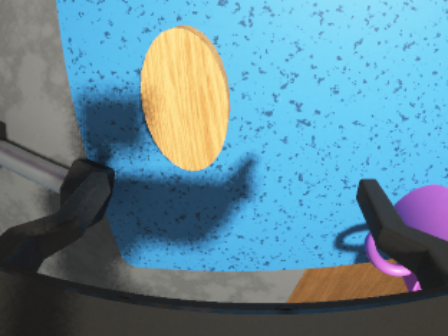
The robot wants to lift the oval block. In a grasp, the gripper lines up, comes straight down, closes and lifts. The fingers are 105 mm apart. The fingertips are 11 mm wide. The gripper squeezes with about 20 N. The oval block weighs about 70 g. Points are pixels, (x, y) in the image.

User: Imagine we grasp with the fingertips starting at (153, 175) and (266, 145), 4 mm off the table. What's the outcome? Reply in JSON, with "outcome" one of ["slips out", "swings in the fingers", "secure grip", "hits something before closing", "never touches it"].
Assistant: {"outcome": "slips out"}
